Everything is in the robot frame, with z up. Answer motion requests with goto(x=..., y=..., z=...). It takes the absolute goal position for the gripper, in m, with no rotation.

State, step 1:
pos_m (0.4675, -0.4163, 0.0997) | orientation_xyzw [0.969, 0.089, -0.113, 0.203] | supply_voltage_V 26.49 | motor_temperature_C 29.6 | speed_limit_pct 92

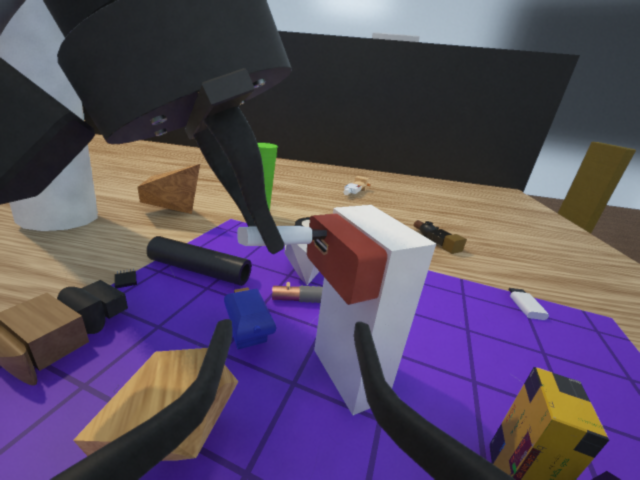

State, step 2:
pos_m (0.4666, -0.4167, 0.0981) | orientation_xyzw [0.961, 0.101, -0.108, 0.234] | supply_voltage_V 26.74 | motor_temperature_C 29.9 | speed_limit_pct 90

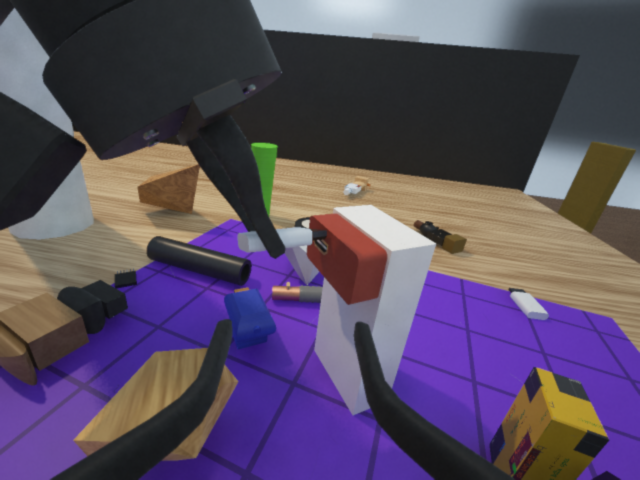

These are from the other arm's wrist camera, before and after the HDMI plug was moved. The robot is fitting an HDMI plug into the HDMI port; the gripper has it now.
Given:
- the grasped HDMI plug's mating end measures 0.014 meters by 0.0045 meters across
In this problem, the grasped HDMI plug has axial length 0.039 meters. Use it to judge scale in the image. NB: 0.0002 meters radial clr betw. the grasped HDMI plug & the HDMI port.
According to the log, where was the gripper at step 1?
(0.4675, -0.4163, 0.0997)

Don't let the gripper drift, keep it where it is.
goto(x=0.4666, y=-0.4167, z=0.0981)

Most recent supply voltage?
26.74 V
